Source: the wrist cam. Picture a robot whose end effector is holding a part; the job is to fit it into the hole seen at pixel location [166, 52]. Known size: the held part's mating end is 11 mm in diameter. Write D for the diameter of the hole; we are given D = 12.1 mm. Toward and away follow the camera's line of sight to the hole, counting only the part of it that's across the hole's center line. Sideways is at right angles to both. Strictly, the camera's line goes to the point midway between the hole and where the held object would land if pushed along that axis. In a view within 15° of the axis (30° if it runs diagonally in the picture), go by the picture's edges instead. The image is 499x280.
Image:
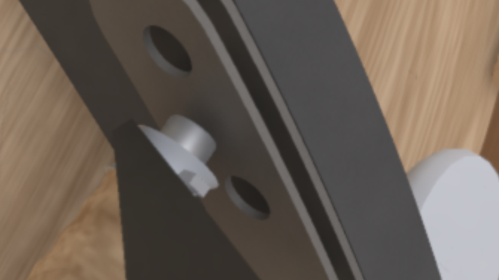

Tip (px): [194, 131]
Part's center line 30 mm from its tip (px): [102, 255]
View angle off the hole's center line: 60.4°
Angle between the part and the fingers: 66.6°
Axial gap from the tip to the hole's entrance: 1.9 mm
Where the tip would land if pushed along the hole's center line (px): [200, 125]
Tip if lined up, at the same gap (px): [160, 58]

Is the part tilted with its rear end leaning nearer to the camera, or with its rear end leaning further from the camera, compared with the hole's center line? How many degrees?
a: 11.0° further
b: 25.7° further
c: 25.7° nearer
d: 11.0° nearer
a

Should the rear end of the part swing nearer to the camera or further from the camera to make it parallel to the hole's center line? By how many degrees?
Nearer, 11.0°

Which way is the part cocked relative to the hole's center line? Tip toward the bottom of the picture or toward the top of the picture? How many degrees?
Up, 10.3°

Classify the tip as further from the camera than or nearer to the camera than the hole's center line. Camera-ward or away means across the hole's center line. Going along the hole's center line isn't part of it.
Further

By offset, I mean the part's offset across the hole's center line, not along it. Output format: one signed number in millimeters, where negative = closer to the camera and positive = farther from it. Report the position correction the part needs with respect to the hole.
-10.2
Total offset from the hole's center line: 17.8 mm
